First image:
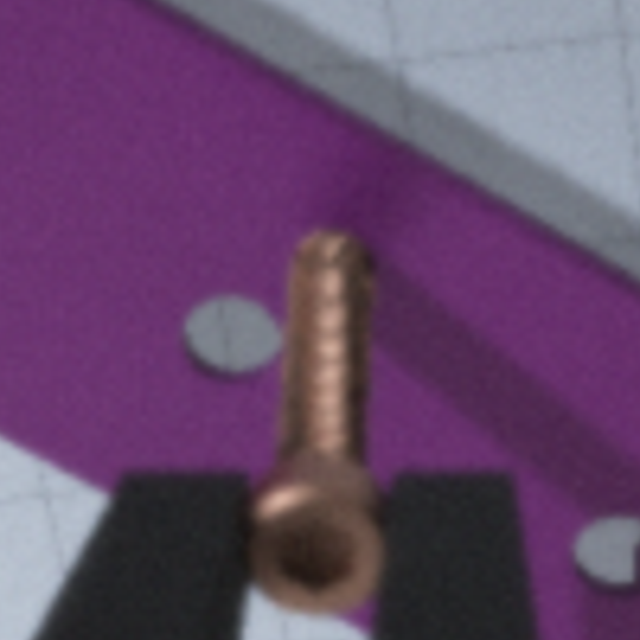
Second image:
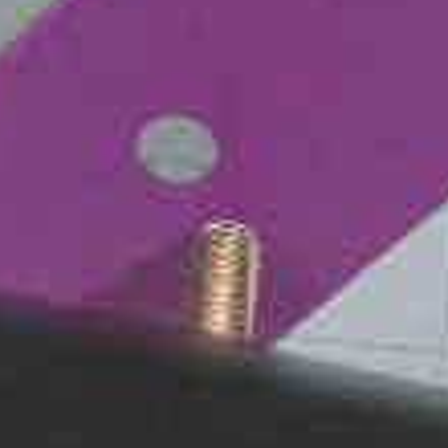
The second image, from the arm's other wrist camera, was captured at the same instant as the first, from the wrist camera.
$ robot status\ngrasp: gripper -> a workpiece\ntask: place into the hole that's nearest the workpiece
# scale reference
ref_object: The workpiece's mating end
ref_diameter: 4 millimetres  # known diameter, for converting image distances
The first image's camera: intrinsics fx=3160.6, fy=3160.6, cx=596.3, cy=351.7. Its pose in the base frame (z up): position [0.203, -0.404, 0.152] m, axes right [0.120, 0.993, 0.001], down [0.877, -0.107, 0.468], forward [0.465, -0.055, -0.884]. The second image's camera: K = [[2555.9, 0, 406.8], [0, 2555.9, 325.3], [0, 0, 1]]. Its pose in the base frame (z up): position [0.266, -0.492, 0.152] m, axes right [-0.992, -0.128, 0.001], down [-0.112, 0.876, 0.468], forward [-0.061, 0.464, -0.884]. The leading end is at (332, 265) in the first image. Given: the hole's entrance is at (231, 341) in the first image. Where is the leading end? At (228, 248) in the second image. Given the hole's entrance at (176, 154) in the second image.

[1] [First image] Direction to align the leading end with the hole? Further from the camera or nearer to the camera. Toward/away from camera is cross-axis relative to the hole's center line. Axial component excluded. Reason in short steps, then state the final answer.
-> The first image: leading end at (332, 265), hole at (231, 341)
The second image: leading end at (228, 248), hole at (176, 154)
Let g be the gap along the axis, d the offset away from the first image's camera, and s the offset to the right in the first image
s ≈ 4.0 mm
In the first image it looks -4.5 mm out along the axis: 0.48 g + 0.88 d - 0.02 s = -4.5
In the second image it looks 4.8 mm out along the axis: 0.42 g - 0.22 d + 0.88 s = 4.8
Solving: g = 0.3 mm, d = -5.2 mm
Answer: further
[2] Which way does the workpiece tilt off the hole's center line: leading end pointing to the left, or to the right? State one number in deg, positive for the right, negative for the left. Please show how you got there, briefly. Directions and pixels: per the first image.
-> Leading end at (332, 265)
20 mm back along its center line: (320, 475)
If it were straight, that would be at (298, 477)
The difference has a component of 22.0 px to the right
At about 23.88 px/mm, that's 22.0 / 23.88 = 0.9 mm
Its rear end leans asin(0.9 / 20) = 3° that way, so its leading end points to the left
Answer: -3
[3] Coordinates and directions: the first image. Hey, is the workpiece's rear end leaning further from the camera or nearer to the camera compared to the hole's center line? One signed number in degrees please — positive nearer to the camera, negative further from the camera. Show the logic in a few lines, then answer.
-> Leading end at (332, 265)
20 mm back along its center line: (320, 475)
If it were straight, that would be at (298, 477)
The difference has a component of 5.0 px nearer to the camera
At about 20.53 px/mm, that's 5.0 / 20.53 = 0.2 mm
Its rear end leans asin(0.2 / 20) = 1° that way, so its leading end points further from the camera
Answer: 1
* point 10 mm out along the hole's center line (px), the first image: (209, 443)
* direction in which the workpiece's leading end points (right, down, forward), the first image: [-0.05, -0.47, 0.88]
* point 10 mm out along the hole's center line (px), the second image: (161, 230)
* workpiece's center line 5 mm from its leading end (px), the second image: (222, 290)
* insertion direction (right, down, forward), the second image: [0.00, -0.47, 0.88]
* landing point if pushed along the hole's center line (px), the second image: (228, 246)
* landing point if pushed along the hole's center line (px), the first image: (332, 263)
